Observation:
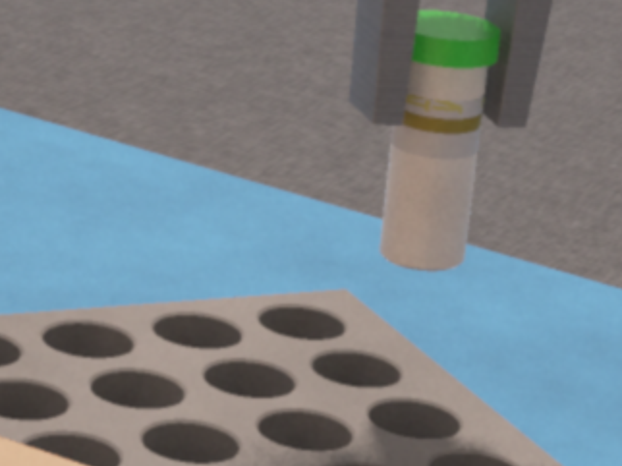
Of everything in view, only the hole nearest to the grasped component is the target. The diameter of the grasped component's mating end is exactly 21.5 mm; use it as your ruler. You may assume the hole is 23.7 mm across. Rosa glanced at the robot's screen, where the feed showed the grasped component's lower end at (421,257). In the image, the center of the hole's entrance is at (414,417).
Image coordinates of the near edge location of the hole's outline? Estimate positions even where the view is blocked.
(412,436)
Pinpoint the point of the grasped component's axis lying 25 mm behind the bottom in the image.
(432,162)
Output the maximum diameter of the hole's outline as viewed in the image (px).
93
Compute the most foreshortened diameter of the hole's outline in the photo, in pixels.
37
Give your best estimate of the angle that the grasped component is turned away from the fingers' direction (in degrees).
2.0
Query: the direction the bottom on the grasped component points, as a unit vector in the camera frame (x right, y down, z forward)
[-0.11, 0.92, 0.38]
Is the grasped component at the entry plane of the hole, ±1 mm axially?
No
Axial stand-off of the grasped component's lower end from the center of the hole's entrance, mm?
40 mm
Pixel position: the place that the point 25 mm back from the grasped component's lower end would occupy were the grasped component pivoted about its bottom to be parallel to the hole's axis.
(435,163)
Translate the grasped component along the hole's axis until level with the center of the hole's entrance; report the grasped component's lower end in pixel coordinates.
(399,402)
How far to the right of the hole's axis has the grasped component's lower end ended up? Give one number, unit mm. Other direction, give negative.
-4
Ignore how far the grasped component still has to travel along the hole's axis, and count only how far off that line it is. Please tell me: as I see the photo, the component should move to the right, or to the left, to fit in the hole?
To the right
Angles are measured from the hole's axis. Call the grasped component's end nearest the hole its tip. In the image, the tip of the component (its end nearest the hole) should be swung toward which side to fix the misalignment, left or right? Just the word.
left
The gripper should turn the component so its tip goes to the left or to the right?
So the tip goes to the left.
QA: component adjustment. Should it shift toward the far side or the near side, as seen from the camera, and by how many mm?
Near side, 8 mm
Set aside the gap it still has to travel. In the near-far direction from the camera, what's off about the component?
It's too far from the camera.
